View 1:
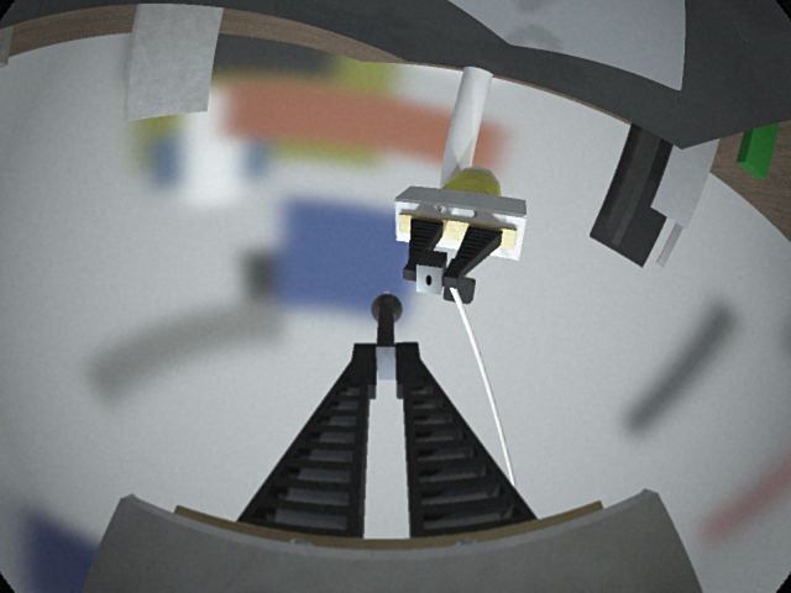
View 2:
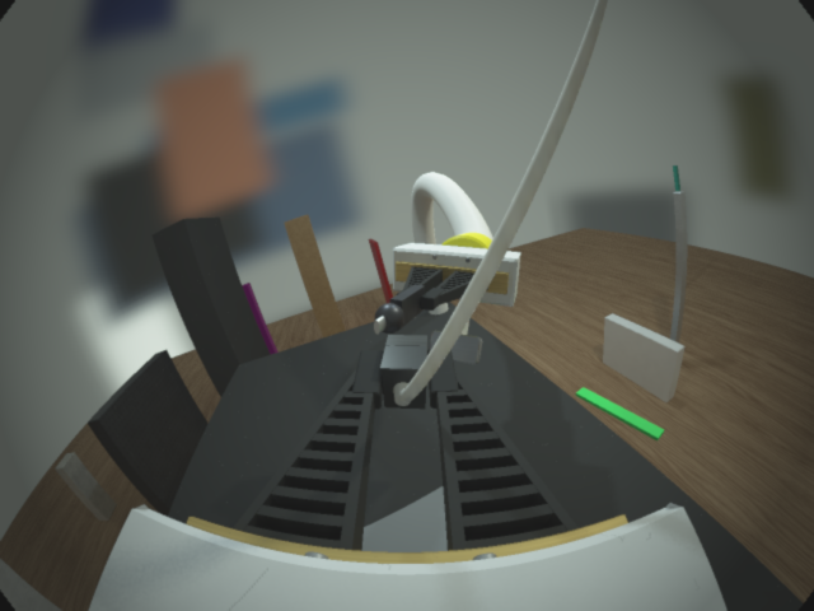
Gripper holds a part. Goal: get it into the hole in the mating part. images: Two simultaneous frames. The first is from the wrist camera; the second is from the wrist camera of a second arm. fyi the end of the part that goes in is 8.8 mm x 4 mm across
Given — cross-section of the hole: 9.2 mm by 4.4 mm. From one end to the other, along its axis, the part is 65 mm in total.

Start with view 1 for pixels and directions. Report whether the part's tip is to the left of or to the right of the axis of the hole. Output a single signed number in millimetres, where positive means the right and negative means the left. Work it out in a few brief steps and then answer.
Tip at (386, 296), hole at (428, 280)
Gap along the axis ≈ 30.2 mm
Pushed straight in, it lands at (400, 271)
Its miss has a component of 28.8 px to the left
Scale that way ≈ 1.43 px/mm
Offset = 28.8 / 1.43 = 20.1 mm
=> -20.1
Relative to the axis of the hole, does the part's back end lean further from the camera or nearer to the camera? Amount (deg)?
nearer, 16 degrees
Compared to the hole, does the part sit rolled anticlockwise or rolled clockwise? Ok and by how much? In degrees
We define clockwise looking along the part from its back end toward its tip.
0 degrees
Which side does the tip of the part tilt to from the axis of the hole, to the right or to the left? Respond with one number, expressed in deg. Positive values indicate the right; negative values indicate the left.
-14
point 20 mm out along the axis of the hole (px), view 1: (422, 297)
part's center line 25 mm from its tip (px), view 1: (386, 317)
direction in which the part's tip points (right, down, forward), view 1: [-0.02, -0.45, 0.89]
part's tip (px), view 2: (376, 327)
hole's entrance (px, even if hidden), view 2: (408, 355)
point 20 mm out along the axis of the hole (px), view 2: (411, 332)
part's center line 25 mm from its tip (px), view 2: (396, 313)
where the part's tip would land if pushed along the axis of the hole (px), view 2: (366, 360)
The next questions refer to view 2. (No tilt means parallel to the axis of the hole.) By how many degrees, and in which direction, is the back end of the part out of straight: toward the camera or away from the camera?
5°, away from the camera
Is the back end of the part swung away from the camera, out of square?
Yes
